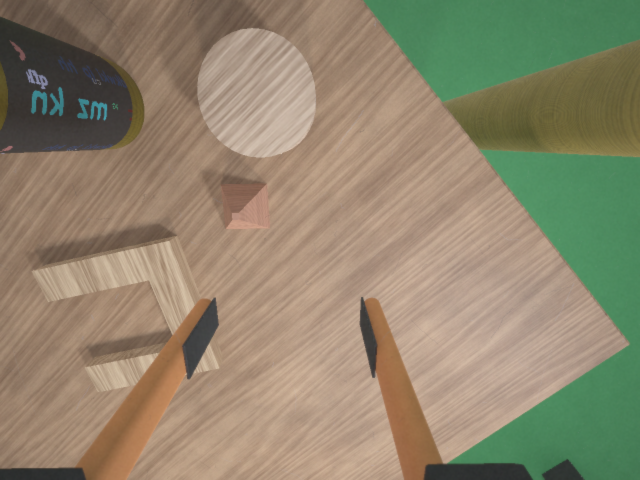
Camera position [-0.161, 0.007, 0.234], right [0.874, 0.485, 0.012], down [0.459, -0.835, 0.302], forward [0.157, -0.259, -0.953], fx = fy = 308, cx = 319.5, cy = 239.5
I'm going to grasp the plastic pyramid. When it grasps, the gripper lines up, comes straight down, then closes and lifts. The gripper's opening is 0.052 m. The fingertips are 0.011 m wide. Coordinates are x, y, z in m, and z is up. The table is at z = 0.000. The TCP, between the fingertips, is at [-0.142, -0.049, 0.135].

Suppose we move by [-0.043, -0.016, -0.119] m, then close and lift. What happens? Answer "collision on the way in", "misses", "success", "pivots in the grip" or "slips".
success

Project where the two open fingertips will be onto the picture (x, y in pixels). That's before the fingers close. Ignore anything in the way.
[203, 217] and [275, 217]

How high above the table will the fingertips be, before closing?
0.016 m

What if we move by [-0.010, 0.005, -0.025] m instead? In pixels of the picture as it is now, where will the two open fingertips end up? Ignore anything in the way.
[218, 263] and [338, 263]
